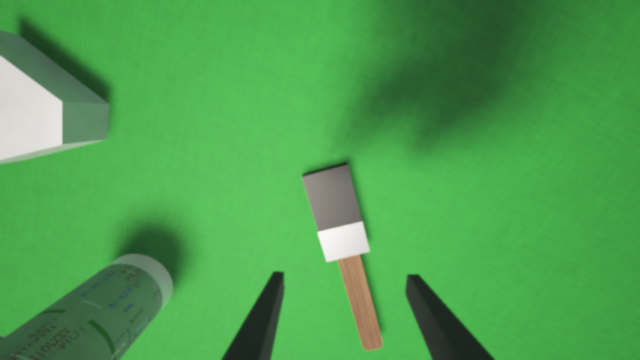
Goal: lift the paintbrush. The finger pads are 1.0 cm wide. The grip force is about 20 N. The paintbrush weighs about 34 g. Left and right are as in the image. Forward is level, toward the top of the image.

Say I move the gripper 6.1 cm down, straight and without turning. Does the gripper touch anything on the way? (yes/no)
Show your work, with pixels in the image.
Path of the gripper's tip: (345, 281) to (337, 221)
Height above the table: 10.4 cm to 4.3 cm
Nothing is in the way.
Answer: no
